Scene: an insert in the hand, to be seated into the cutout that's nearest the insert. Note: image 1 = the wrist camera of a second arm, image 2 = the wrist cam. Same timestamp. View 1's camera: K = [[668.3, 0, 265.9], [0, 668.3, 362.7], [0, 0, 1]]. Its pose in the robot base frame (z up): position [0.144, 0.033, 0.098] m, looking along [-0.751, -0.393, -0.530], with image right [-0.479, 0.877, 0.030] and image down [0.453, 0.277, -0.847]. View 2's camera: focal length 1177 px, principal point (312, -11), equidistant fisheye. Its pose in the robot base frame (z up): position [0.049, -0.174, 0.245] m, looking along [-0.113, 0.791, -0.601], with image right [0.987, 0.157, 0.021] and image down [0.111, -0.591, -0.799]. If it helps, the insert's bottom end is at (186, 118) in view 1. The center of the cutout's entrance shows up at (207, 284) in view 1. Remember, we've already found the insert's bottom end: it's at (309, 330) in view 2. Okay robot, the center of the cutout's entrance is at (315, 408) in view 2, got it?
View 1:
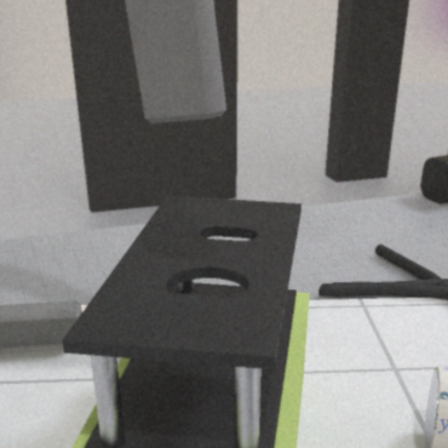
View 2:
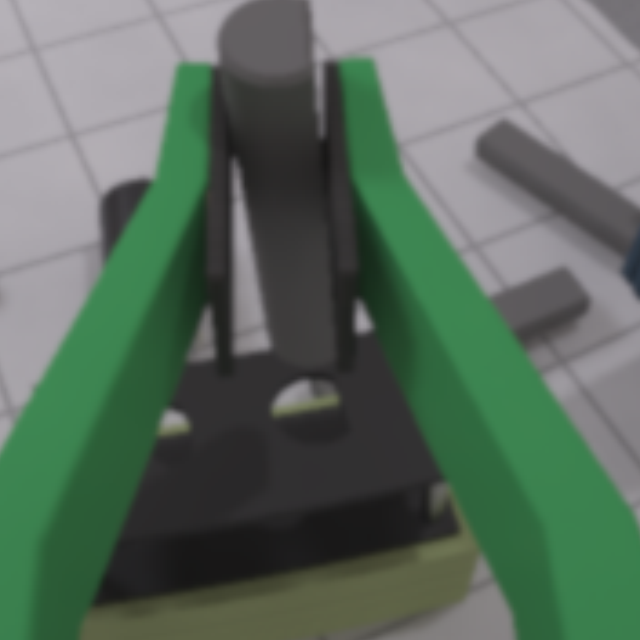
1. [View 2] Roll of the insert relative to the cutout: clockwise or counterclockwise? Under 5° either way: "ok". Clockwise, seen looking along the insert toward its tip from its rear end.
Clockwise
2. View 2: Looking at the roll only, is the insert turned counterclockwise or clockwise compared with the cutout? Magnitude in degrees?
Clockwise, 11°
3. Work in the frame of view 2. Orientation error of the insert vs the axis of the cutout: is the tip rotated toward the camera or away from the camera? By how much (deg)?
Away, 10°
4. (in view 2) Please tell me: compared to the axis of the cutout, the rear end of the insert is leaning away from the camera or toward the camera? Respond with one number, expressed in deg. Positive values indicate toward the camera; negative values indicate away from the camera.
10
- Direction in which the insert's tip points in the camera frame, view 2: [0.05, 0.69, 0.72]
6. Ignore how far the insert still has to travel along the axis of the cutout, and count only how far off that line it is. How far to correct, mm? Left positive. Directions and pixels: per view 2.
-1.7 mm
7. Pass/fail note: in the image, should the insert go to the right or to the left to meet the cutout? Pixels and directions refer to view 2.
To the right
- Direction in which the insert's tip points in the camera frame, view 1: [0.10, 0.90, 0.42]
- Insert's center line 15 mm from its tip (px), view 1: (174, 33)
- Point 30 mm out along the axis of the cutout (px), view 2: (319, 322)
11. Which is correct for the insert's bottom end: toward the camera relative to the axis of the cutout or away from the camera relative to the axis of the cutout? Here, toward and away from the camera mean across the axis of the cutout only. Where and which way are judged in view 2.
Toward
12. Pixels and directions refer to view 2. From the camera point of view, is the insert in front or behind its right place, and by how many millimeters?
In front, 4.8 mm
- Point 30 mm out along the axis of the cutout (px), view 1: (205, 143)
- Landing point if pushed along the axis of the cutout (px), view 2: (306, 427)
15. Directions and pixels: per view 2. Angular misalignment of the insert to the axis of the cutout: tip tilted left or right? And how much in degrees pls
Right, 4°
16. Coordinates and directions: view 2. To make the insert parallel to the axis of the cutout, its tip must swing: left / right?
Left
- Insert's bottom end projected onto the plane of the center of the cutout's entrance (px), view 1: (191, 277)
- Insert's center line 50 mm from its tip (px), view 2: (292, 176)
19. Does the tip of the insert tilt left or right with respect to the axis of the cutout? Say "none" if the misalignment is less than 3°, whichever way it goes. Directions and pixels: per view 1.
Right
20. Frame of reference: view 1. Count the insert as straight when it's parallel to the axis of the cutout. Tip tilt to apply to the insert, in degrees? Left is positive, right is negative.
+7°
